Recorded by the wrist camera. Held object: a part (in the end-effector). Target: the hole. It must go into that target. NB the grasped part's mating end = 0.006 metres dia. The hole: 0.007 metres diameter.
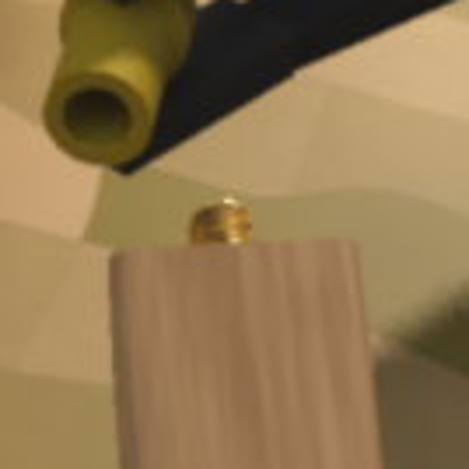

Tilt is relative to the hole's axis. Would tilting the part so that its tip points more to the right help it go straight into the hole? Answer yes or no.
yes

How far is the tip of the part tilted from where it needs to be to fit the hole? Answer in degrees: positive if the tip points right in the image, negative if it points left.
-13°

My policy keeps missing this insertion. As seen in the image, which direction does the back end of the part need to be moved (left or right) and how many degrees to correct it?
Left, 13 degrees

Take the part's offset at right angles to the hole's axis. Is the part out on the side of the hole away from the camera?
No

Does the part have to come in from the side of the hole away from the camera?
No

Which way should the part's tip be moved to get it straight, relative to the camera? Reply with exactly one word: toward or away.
away

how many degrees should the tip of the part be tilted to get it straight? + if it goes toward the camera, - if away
-5°

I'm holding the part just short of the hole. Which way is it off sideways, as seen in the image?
Right.

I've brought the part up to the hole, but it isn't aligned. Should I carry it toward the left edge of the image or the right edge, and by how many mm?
The left edge, 14.0 mm
